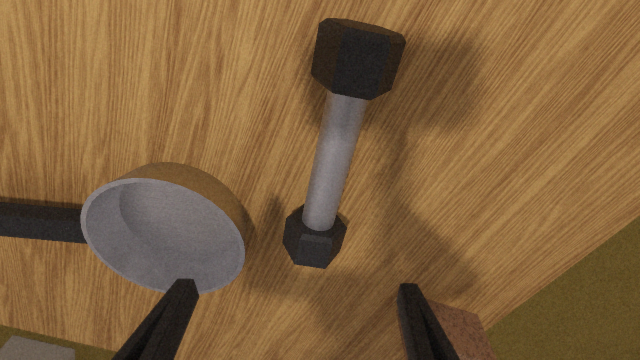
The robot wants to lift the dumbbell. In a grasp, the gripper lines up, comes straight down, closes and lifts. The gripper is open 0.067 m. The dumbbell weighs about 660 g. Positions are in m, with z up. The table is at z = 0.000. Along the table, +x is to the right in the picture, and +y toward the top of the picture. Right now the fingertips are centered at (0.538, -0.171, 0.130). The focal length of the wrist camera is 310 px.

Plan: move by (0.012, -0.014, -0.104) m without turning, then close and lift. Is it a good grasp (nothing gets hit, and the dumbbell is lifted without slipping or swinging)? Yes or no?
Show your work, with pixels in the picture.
Open fingertips: (278, 165) and (384, 166)
Their height above the table: 0.026 m
Way in: clear.
The fingers overlap it by 0.006 m from their tips.
They meet a corner or a slope.
That's too steep for friction to hold.
Answer: No

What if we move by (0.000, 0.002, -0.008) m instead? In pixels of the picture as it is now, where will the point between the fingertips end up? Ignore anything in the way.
(298, 267)

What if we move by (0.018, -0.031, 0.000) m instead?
(347, 342)

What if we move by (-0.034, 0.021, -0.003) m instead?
(183, 234)

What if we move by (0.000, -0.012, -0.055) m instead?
(307, 212)

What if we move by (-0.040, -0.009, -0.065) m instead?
(232, 195)

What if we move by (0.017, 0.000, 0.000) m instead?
(348, 291)

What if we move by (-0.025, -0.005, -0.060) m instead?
(259, 195)
